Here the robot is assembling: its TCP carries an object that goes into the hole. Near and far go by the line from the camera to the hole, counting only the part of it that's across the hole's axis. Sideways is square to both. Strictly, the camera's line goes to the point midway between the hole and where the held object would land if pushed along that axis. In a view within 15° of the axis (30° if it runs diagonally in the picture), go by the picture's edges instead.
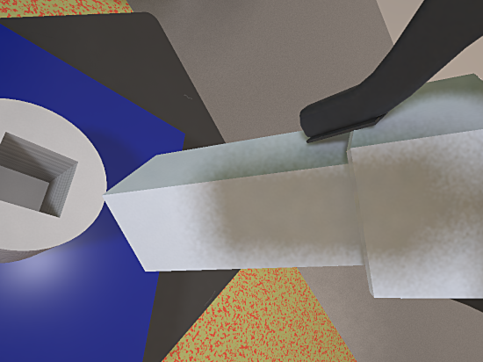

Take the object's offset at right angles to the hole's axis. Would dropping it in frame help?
No

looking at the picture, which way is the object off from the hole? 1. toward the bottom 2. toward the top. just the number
1

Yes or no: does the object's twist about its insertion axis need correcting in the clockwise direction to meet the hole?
No

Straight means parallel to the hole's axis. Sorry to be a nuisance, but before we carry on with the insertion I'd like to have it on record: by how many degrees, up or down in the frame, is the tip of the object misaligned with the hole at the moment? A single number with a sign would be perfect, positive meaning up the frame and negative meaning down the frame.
+16°

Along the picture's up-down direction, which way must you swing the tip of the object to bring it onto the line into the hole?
Downward

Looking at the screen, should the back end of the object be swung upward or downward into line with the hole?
upward

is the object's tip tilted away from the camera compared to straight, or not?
no
